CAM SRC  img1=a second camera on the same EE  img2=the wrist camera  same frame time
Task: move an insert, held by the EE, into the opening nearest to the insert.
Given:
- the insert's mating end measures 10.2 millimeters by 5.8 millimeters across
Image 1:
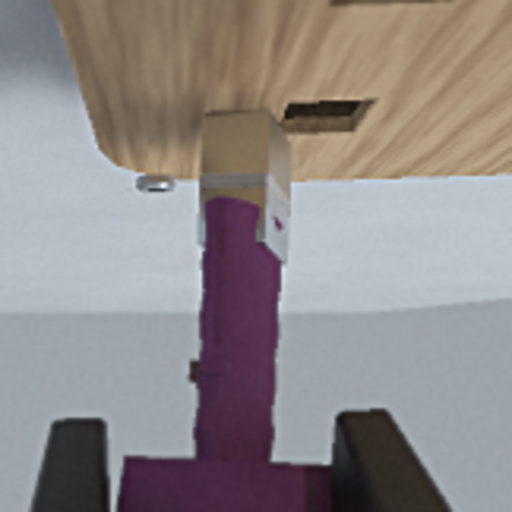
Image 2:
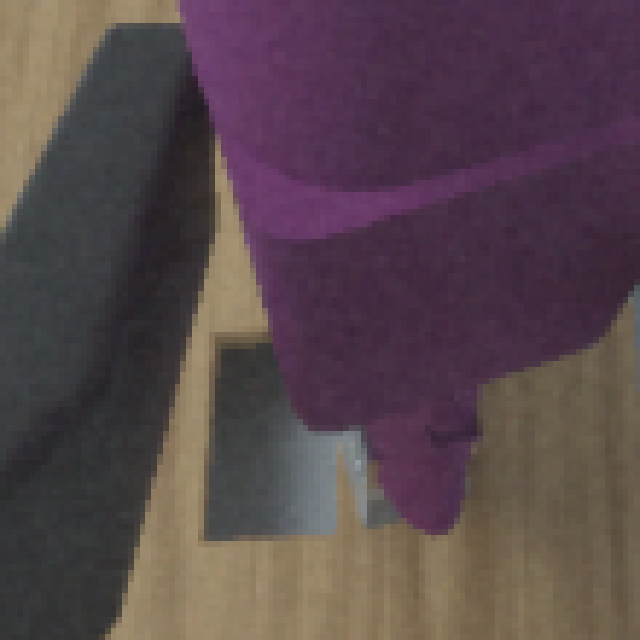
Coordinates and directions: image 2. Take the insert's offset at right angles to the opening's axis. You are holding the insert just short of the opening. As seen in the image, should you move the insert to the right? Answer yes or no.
No
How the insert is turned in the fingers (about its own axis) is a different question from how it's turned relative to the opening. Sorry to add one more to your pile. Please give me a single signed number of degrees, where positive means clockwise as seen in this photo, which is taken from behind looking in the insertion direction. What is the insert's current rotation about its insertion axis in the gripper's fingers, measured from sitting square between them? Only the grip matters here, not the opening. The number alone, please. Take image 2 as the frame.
-20
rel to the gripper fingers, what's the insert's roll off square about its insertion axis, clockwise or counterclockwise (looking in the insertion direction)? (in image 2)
counterclockwise
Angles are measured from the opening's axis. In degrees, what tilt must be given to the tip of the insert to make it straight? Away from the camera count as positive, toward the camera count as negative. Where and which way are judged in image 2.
-5°
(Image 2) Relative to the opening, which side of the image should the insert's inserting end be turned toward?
Right
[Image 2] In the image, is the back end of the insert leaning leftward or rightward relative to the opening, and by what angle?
Rightward, 4°
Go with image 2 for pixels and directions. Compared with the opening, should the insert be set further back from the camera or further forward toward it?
Further back
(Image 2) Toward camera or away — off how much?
1.6 mm toward the camera.
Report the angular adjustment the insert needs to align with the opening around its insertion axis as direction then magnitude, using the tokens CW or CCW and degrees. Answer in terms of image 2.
CW 17
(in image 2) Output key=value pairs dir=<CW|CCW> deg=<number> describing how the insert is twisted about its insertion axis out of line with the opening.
dir=CCW deg=17
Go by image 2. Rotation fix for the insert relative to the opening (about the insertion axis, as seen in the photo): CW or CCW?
CW
